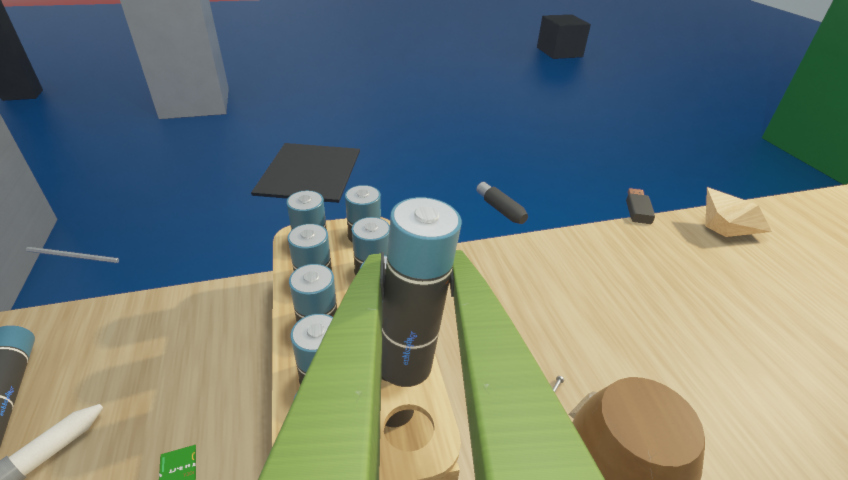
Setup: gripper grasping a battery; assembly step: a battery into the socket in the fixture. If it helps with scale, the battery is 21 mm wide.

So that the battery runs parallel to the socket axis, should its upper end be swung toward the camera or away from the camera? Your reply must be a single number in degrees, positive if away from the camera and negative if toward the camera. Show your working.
If it were straight, the battery would be seen about 37° from end-on
It's seen about 37° from end-on
Its upper end leans 37 - 37 = 0°
So: 0
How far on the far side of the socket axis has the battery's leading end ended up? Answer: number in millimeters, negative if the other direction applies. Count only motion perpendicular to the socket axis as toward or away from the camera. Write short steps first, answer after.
Tip at [404, 364], socket at [408, 426]
Gap along the axis ≈ 37.1 mm
Pushed straight in, it lands at [403, 417]
Its miss has a component of 9.3 px away from the camera
Scale that way ≈ 2.15 px/mm
Offset = 9.3 / 2.15 = 4.3 mm
So: 4.3
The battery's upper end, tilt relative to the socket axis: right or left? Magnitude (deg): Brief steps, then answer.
Tip at [404, 364]
50 mm back along its center line: [418, 267]
If it were straight, that would be at [406, 266]
The difference has a component of 12.4 px right
At about 3.14 px/mm, that's 12.4 / 3.14 = 3.9 mm
Its upper end leans asin(3.9 / 50) = 4° that way, so its tip points left
So: Right, 4 deg
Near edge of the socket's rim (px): [408, 451]
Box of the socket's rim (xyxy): [383, 404, 434, 451]
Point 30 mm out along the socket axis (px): [410, 384]
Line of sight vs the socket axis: 30 deg
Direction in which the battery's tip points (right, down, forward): [-0.12, 0.78, 0.62]
